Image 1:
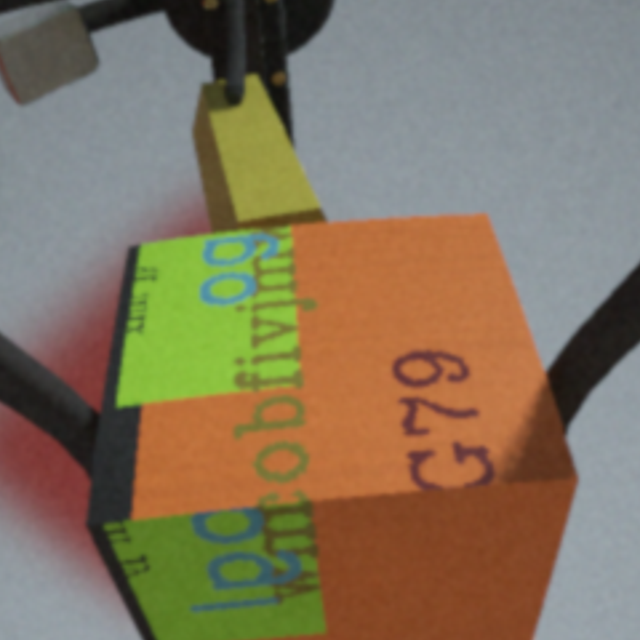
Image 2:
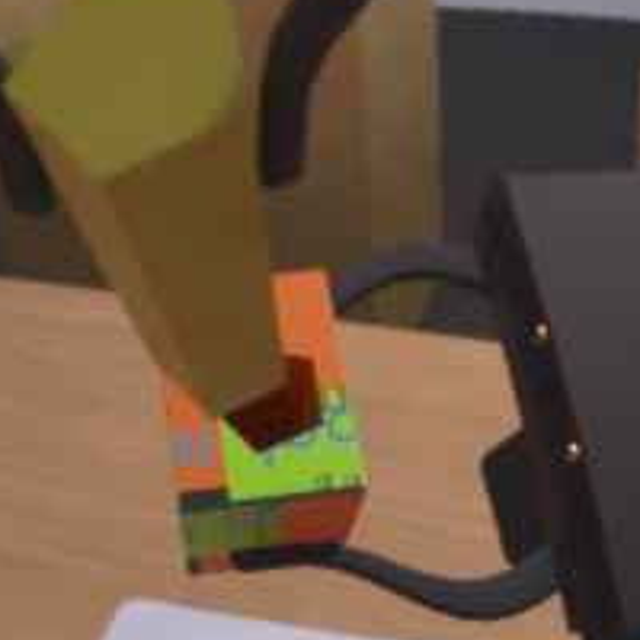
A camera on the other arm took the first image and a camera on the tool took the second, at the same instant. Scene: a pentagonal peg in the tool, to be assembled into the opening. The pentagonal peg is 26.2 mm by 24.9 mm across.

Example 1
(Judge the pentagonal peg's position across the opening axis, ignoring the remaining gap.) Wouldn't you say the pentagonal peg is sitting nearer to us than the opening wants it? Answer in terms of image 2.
Yes
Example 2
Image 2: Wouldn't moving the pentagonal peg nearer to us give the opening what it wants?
No
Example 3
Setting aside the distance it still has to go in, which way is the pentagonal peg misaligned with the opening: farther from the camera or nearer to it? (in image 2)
Nearer
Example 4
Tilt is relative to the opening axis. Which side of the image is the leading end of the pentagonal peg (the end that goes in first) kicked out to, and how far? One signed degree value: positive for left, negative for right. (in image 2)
-5°
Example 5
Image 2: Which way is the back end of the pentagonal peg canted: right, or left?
It's canted left.
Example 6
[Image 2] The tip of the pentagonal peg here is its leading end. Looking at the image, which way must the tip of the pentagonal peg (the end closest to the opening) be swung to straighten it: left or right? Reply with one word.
left
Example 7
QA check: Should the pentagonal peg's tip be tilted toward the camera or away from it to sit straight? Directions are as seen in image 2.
The tip should be tilted 9° toward the camera.
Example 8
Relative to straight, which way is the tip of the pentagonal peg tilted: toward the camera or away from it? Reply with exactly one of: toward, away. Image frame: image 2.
away
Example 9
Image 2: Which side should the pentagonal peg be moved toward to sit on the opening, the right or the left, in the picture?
right
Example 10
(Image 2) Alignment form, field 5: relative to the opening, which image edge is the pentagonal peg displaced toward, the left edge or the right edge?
Left edge
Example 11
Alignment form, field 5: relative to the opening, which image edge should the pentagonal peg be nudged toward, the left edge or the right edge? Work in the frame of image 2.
Right edge
